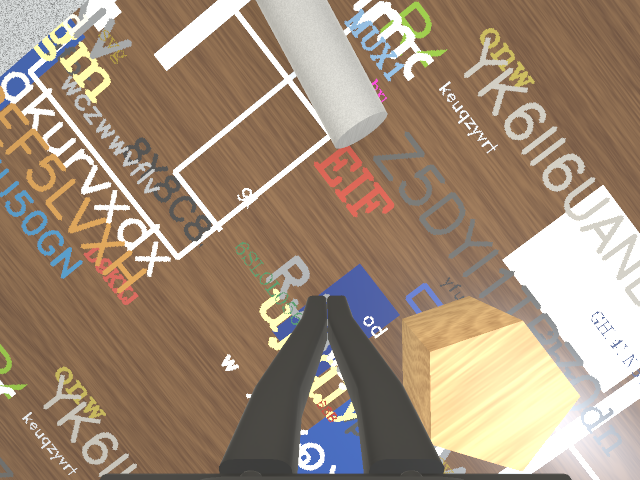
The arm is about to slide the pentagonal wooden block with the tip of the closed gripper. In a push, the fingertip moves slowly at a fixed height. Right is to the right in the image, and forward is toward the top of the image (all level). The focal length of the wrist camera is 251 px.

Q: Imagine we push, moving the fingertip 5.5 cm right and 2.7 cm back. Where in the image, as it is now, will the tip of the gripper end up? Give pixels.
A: [432, 360]

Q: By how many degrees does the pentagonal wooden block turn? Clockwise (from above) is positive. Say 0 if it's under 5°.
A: 0
